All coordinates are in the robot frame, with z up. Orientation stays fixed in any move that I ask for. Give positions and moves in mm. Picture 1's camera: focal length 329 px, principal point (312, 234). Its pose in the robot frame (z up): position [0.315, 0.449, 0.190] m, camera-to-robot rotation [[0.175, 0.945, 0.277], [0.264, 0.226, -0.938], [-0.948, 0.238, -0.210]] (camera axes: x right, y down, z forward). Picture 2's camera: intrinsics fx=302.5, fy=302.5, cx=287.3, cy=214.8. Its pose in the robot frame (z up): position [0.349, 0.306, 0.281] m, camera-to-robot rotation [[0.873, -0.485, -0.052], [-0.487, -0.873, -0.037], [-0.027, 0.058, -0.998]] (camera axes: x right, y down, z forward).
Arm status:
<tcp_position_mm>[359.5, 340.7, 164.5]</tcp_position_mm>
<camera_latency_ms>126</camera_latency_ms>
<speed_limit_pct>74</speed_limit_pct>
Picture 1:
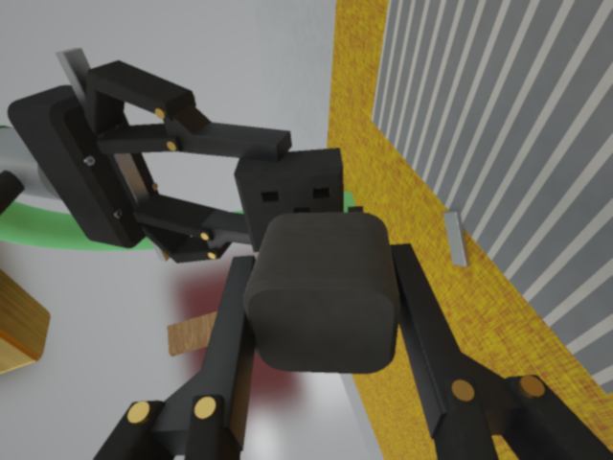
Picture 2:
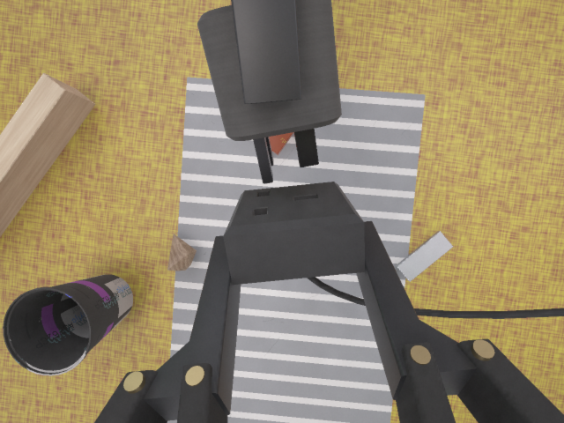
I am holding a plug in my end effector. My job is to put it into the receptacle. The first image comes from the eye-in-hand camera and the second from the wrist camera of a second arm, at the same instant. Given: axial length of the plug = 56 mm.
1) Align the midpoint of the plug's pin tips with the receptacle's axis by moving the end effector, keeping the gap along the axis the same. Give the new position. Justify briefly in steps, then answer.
Now at [359.5, 340.7, 164.5]
Move by [-4.4, -2.5, 12.9]
x: 359.5 - 4.4 = 355.1
y: 340.7 - 2.5 = 338.2
z: 164.5 + 12.9 = 177.4
Answer: [355.1, 338.2, 177.4]

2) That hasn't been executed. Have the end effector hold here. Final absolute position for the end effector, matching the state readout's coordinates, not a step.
[359.5, 340.7, 164.5]
